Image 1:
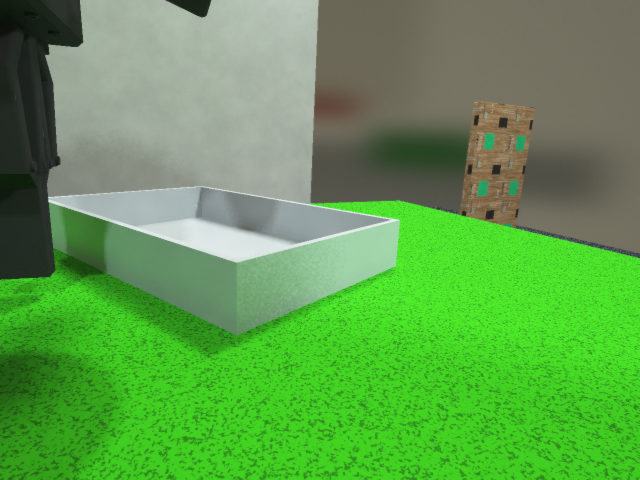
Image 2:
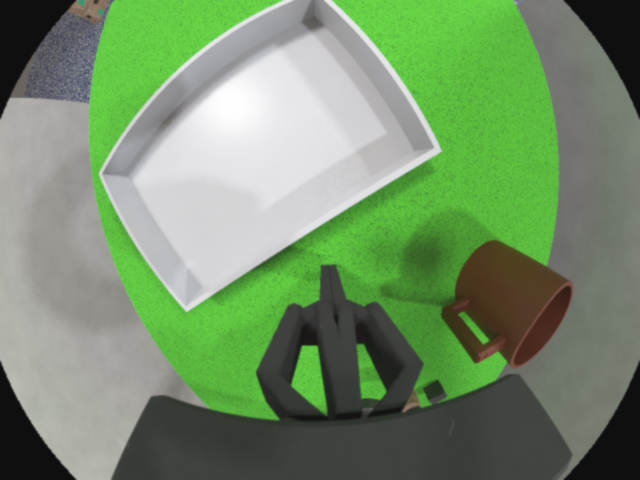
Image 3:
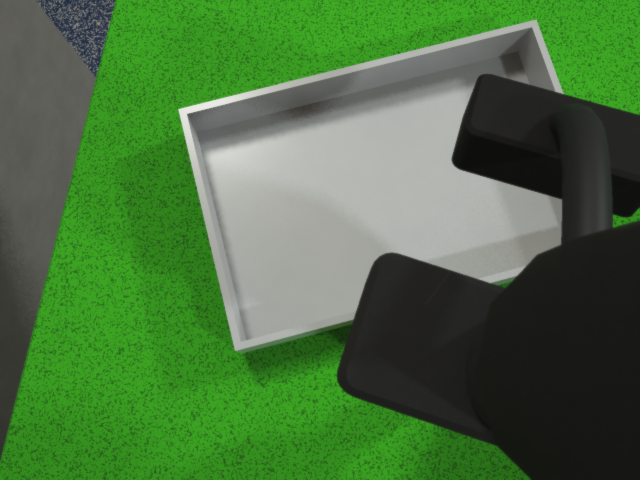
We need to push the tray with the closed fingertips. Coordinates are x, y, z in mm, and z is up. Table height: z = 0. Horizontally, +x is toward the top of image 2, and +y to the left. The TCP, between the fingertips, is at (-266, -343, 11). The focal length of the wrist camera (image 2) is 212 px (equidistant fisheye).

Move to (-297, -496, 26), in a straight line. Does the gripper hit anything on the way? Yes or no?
Yes
